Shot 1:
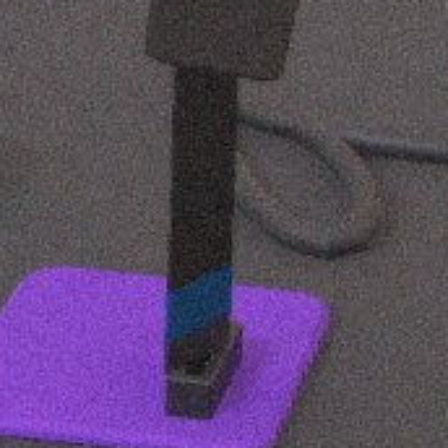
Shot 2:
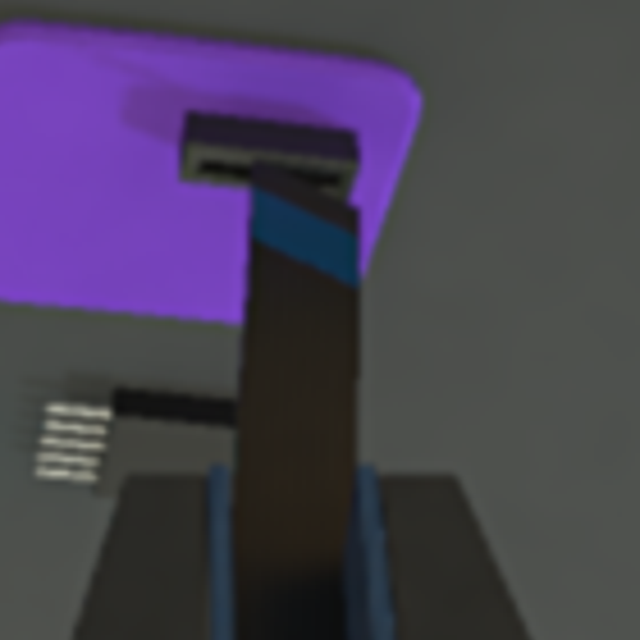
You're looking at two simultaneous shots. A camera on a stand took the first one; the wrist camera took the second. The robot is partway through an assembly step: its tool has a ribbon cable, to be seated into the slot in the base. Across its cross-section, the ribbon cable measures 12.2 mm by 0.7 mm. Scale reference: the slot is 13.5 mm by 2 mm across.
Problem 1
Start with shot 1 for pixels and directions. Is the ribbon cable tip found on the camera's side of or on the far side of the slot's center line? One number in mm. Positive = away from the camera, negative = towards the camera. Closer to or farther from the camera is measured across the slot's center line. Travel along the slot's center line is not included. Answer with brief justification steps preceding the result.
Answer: Shot 1: leading end at (197, 357), slot at (205, 348)
Shot 2: leading end at (307, 184), slot at (269, 176)
Let g be the gap along the axis, d the offset away from shot 1's camera, and s the offset to the right in shot 1
s ≈ -0.9 mm
In shot 1 it looks -1.1 mm out along the axis: 0.9 g + 0.44 d = -1.1
In shot 2 it looks 3.6 mm across the axis (right is positive): -1.0 d - 0.03 s = 3.6
Solving: g = 0.5 mm, d = -3.6 mm
Answer: -3.6
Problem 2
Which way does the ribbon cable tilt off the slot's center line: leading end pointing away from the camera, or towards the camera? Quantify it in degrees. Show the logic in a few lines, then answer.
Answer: Leading end at (197, 357)
30 mm back along its center line: (205, 112)
If it were straight, that would be at (202, 117)
The difference has a component of 5.5 px away from the camera
At about 3.27 px/mm, that's 5.5 / 3.27 = 1.7 mm
Its rear end leans asin(1.7 / 30) = 3° that way, so its leading end points towards the camera
Answer: 3° towards
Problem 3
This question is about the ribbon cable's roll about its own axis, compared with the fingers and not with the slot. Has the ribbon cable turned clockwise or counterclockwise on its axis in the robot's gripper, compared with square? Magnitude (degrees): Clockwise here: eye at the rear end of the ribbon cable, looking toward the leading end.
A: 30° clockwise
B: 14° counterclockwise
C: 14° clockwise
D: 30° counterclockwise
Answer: A
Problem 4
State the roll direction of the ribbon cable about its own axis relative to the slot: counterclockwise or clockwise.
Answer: clockwise
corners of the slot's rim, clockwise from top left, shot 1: (210, 322), (226, 324), (200, 374), (183, 372)
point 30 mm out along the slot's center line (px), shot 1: (210, 110)
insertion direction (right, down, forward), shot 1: [-0.05, 0.94, 0.33]
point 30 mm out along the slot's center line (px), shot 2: (275, 436)
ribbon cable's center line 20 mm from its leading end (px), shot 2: (301, 349)
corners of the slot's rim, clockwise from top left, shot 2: (200, 160), (341, 177), (336, 191), (197, 175)
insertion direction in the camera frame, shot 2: [0.02, -0.85, 0.52]
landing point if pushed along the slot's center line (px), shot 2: (307, 181)
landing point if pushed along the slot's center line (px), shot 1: (197, 361)
